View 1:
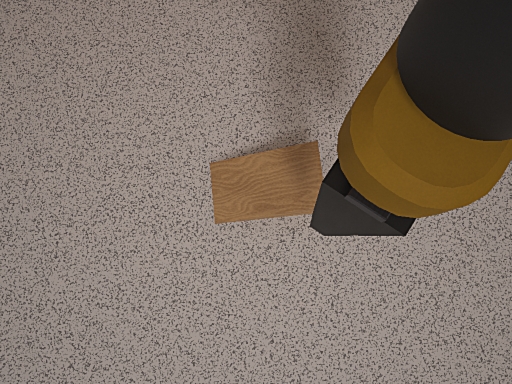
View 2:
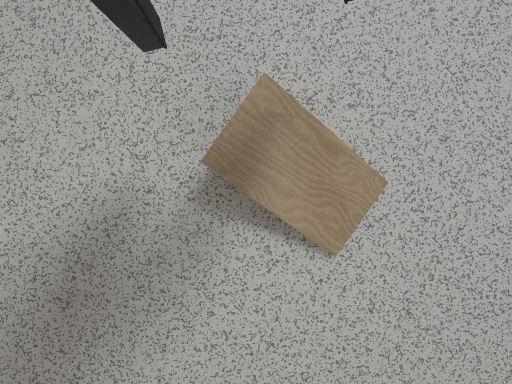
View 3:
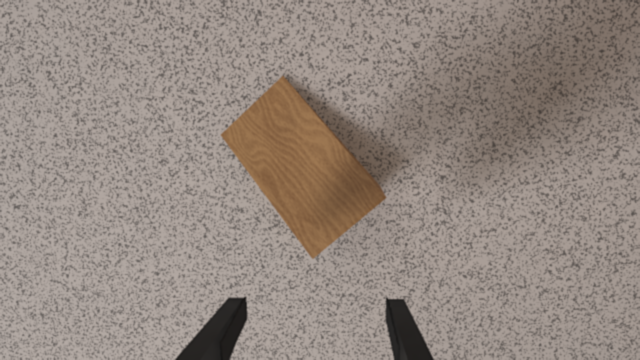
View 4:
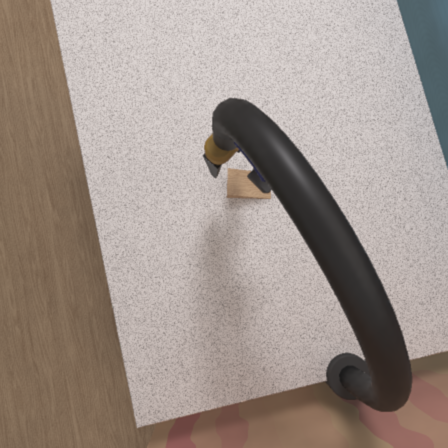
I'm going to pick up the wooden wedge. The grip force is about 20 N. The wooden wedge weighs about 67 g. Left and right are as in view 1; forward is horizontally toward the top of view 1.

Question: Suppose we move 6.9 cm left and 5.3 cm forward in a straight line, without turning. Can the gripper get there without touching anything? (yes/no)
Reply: yes
